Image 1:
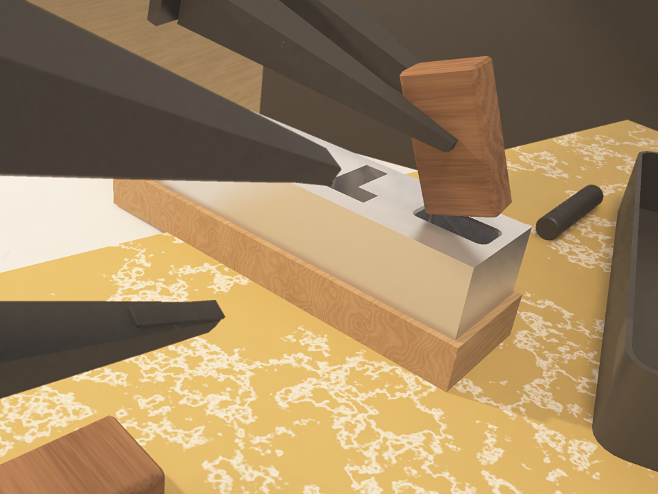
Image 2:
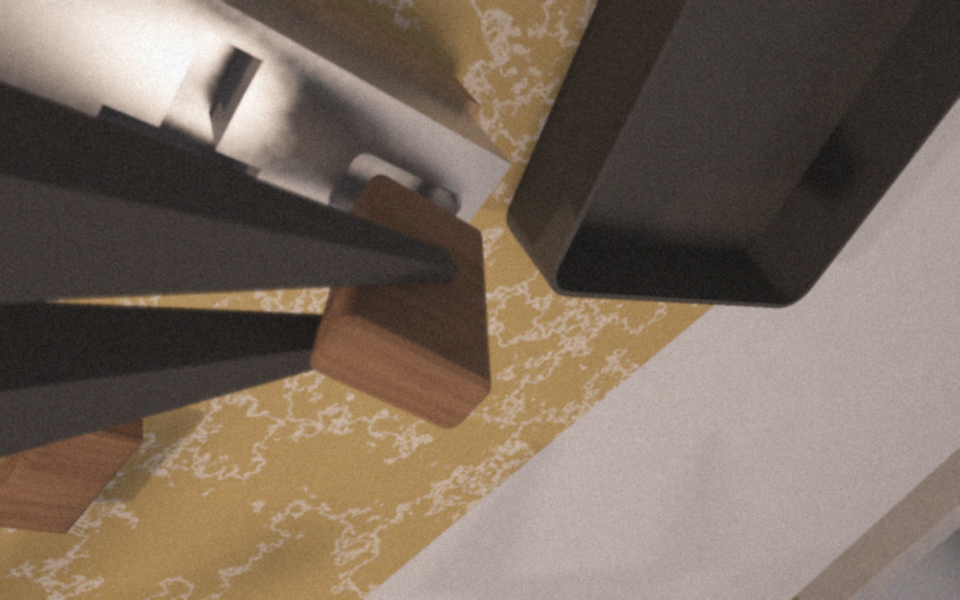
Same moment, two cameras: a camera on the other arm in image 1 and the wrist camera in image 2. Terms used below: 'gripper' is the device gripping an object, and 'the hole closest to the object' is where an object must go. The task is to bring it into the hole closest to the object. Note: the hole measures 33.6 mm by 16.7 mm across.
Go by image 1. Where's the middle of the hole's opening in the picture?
x=456, y=222

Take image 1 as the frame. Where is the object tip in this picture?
x=468, y=209

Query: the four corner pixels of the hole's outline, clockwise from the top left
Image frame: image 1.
x=412, y=213, x=433, y=202, x=502, y=232, x=483, y=245

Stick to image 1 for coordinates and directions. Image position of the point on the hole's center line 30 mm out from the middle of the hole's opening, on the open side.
x=473, y=155

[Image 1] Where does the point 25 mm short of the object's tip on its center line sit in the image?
x=458, y=150

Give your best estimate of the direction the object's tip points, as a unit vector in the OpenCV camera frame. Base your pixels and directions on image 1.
[0.22, 0.90, 0.38]

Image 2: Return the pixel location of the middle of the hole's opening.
x=398, y=202

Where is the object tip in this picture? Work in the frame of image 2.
x=417, y=223

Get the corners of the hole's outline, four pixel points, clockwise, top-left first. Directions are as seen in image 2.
x=361, y=151, x=463, y=200, x=430, y=246, x=327, y=205

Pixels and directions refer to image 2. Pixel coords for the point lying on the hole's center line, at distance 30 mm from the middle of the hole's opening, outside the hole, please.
x=435, y=270

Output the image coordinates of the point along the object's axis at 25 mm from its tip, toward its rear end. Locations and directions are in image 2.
x=412, y=278

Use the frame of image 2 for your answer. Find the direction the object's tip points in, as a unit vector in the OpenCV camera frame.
[-0.03, -0.60, 0.80]

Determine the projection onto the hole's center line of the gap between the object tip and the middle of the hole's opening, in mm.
7.8

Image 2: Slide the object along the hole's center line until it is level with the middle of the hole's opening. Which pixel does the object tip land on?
x=408, y=207

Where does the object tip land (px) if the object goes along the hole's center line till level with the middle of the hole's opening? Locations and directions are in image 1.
x=464, y=226

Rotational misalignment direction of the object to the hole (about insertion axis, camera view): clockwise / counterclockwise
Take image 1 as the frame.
counterclockwise

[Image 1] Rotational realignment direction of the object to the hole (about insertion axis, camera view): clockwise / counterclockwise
clockwise

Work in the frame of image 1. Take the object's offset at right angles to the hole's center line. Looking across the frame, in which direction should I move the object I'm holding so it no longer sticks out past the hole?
To the left.

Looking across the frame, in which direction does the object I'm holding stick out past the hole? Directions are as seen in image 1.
To the right.

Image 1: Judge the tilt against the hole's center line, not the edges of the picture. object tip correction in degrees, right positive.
-21

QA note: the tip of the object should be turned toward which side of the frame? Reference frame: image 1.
Left

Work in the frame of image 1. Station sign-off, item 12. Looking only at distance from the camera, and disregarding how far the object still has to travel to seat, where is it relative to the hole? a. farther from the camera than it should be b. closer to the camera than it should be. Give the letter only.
b

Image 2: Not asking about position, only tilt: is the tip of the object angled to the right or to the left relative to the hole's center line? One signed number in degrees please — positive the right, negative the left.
+17
